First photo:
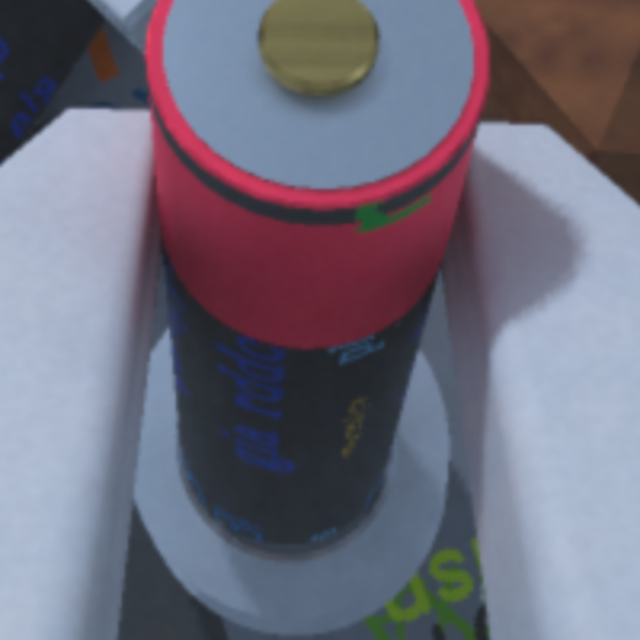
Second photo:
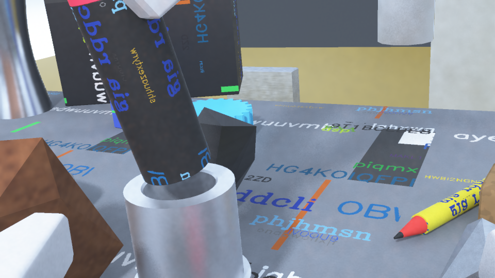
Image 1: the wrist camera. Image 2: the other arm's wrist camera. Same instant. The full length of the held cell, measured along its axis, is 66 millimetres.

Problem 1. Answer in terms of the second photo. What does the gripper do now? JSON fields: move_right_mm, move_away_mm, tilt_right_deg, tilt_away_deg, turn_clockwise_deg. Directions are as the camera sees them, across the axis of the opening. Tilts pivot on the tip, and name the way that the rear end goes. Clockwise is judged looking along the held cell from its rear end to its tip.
{"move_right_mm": -0.1, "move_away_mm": 0.1, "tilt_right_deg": 12, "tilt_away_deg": 4, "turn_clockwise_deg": 0}
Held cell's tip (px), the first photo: (284, 434)
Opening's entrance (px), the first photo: (286, 438)
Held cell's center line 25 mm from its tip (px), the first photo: (293, 327)
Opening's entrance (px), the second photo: (179, 183)
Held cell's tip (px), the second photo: (177, 166)
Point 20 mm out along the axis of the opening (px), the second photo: (169, 109)
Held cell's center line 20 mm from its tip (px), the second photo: (150, 96)
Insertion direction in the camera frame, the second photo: [0.08, 0.94, 0.33]
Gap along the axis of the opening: 4.7 mm
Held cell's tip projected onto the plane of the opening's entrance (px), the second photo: (179, 183)
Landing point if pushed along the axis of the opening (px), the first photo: (285, 438)
